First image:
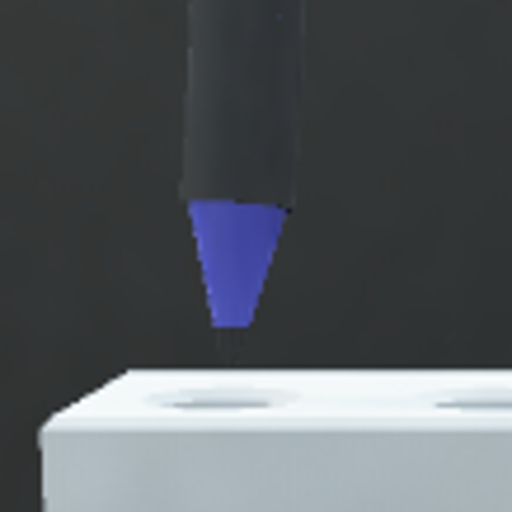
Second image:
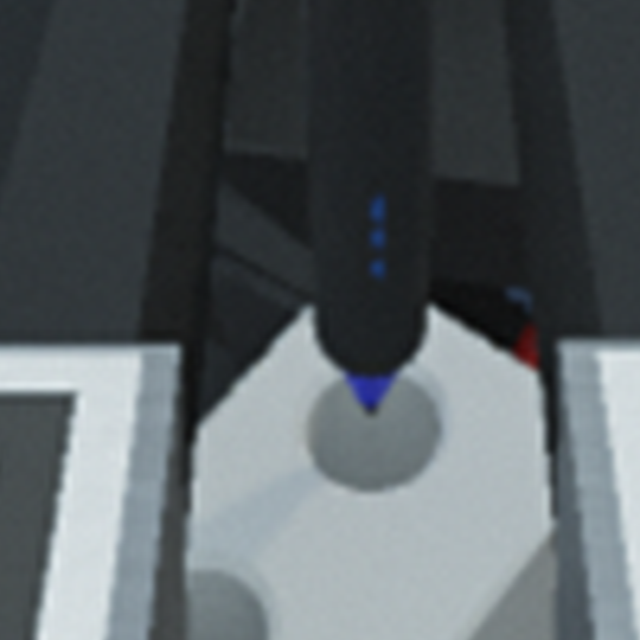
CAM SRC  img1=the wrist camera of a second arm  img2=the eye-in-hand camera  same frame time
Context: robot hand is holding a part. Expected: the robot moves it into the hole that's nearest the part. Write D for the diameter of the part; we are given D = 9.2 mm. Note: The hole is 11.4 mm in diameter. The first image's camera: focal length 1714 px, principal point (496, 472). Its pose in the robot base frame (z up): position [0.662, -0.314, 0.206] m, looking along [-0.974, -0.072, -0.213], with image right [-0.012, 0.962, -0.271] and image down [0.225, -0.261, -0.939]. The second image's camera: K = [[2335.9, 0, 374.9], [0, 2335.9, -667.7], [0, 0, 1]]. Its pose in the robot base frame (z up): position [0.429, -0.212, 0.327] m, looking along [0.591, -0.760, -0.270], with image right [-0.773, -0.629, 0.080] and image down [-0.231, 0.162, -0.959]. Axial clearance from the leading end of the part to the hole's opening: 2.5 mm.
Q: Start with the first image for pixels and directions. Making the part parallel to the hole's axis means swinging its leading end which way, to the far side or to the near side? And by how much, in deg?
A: Far side, 6°

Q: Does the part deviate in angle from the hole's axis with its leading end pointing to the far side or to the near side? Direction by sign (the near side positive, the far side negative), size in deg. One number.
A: +6

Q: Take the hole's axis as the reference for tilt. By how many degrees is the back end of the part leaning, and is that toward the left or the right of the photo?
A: 5°, toward the right.

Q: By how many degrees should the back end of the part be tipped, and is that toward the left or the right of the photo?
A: 5°, toward the left.
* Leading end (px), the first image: (229, 367)
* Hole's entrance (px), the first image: (222, 397)
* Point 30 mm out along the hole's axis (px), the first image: (211, 19)
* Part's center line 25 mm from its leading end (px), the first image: (246, 57)
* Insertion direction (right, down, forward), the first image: [0.00, 0.98, 0.18]
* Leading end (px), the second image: (370, 410)
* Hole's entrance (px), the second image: (372, 421)
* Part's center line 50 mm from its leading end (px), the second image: (369, 32)
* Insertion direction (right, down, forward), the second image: [0.06, 0.87, 0.49]
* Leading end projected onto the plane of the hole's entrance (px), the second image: (372, 429)
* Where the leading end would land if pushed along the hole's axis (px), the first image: (230, 397)
